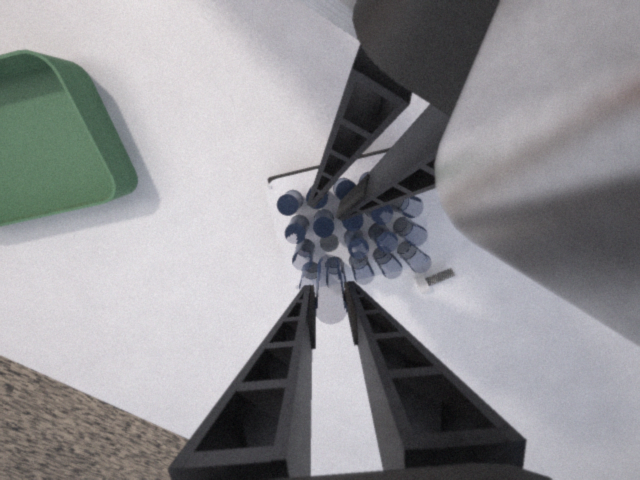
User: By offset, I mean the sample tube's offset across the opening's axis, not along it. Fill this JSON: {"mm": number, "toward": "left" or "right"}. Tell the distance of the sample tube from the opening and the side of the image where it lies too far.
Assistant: {"mm": 1.5, "toward": "left"}
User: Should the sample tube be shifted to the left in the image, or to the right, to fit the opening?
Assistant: It should be shifted to the right.
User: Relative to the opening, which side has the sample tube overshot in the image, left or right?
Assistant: Left
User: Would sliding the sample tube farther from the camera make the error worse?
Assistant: Yes
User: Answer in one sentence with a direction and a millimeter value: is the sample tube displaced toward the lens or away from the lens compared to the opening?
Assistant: It is displaced 4.2 mm away from the lens.
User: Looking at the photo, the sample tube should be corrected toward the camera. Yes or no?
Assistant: Yes
